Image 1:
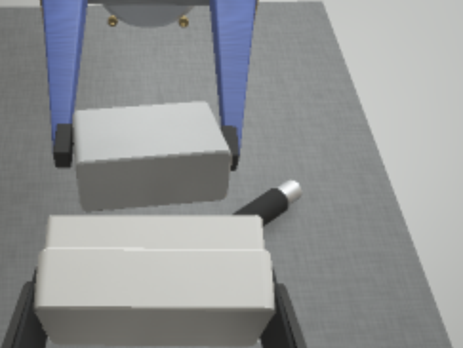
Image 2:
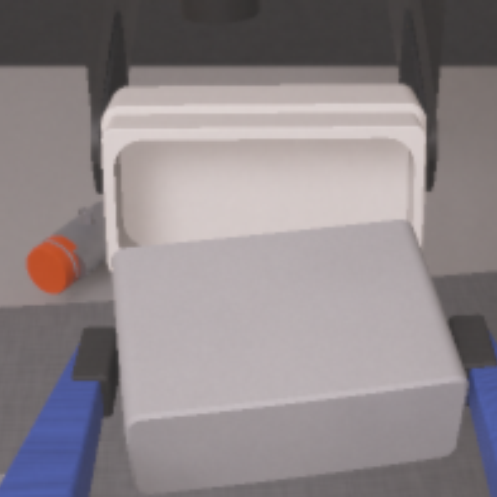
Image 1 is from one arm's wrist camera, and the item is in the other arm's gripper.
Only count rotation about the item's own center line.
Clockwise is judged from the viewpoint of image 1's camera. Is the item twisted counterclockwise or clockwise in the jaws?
counterclockwise
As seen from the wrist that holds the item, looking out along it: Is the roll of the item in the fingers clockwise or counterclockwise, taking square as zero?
clockwise
